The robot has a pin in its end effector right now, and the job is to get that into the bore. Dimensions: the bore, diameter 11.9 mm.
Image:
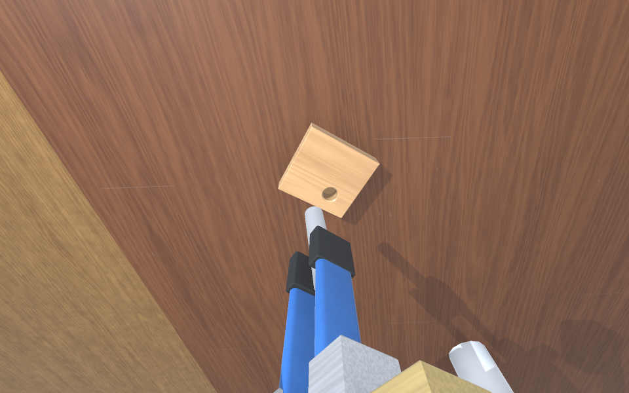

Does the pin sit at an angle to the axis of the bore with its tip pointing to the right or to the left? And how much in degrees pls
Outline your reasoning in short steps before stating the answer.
Tip at [313, 212]
10 mm back along its center line: [315, 221]
If it were straight, that would be at [314, 221]
The difference has a component of 1.0 px to the right
At about 1.64 px/mm, that's 1.0 / 1.64 = 0.6 mm
Its rear end leans asin(0.6 / 10) = 3° that way, so its tip points to the left
So: 3° left
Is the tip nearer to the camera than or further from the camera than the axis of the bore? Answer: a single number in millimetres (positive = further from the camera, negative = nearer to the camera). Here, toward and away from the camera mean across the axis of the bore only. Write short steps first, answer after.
Tip at [313, 212], bore at [330, 194]
Gap along the axis ≈ 42.2 mm
Pushed straight in, it lands at [311, 184]
Its miss has a component of 12.8 px nearer to the camera
Scale that way ≈ 1.13 px/mm
Offset = 12.8 / 1.13 = 11.3 mm
So: -11.3
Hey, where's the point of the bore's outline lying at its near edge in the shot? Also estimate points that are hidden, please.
[329, 188]
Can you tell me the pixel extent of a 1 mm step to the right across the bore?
1.2
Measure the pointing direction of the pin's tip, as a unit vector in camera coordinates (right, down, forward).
[-0.10, -0.51, 0.86]
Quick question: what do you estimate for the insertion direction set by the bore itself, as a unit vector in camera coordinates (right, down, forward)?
[-0.04, -0.47, 0.88]
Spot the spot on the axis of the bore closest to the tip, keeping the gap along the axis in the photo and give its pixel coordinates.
[336, 224]
